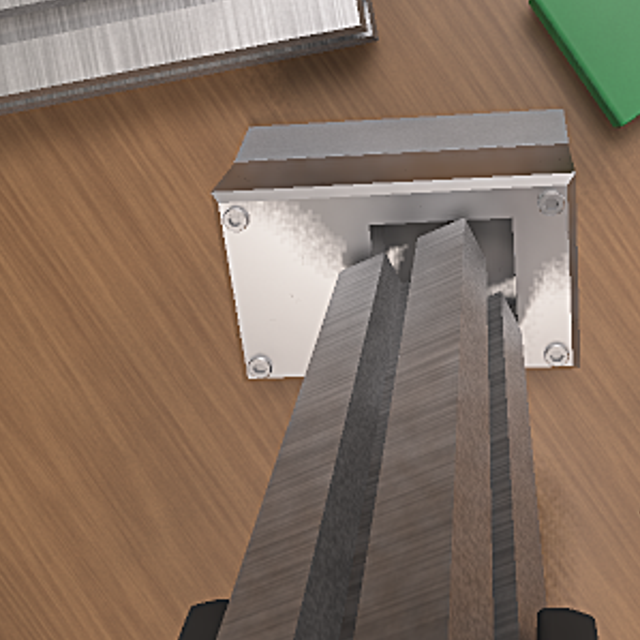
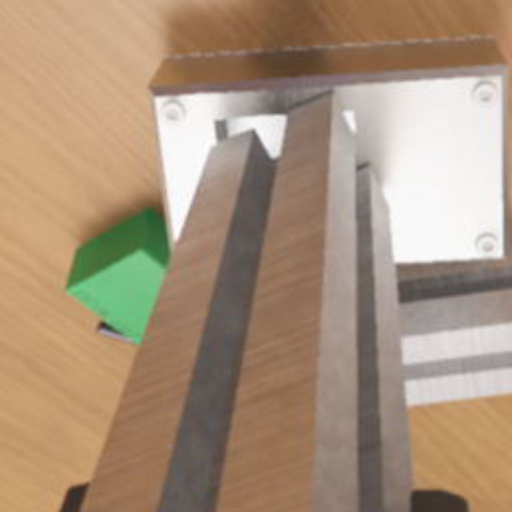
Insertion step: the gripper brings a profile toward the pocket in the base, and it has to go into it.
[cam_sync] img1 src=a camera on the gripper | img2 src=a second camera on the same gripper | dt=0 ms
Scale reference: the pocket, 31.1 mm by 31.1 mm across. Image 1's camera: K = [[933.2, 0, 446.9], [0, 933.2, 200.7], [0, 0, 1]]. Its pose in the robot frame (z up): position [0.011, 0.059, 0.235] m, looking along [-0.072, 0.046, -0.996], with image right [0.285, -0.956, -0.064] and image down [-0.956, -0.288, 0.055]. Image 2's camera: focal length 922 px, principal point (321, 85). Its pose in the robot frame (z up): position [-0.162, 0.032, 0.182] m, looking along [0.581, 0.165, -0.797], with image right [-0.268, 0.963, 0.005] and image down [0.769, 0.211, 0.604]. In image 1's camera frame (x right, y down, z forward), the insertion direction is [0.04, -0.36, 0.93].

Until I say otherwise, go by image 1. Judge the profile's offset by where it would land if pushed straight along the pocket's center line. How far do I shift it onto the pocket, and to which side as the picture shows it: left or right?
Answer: 2.7 mm to the right
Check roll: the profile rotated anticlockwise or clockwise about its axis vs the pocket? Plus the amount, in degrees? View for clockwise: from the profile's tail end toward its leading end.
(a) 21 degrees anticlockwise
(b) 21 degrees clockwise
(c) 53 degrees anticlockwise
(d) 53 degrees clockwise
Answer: a
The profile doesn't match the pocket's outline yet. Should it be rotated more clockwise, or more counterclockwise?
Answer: It should be rotated more clockwise.
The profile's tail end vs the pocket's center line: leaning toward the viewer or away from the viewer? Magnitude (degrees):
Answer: 1 degree toward
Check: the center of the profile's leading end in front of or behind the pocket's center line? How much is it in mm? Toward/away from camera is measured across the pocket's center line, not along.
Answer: 2.7 mm behind
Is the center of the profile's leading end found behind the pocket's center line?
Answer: Yes
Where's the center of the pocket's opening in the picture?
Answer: (445, 286)
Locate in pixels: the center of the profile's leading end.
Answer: (431, 302)
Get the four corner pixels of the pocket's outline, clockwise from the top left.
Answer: (369, 224), (512, 217), (518, 344), (382, 350)
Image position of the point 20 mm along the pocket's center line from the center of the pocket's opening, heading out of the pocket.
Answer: (441, 329)
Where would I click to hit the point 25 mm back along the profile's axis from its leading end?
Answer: (425, 359)
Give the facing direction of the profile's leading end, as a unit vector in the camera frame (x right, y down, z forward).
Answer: [0.03, -0.35, 0.94]
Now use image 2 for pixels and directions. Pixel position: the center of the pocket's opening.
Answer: (288, 179)
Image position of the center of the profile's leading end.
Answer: (300, 176)
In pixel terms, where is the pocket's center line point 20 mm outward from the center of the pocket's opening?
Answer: (283, 221)
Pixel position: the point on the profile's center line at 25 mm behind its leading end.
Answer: (294, 232)
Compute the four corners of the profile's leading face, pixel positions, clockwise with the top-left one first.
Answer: (209, 145), (333, 92), (390, 206), (270, 255)
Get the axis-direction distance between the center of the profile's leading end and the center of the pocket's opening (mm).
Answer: 3.2
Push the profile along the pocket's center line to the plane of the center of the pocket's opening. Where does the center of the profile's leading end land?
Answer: (301, 170)
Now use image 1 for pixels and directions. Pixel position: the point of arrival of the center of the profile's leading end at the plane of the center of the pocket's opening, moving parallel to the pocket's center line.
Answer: (432, 295)
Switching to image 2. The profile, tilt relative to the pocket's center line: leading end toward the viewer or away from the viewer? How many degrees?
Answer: 1 degree toward
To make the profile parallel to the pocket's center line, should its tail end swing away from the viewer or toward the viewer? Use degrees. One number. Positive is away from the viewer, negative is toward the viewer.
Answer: -1
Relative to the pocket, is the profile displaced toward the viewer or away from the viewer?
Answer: Toward the viewer
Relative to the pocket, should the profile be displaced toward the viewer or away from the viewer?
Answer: Away from the viewer
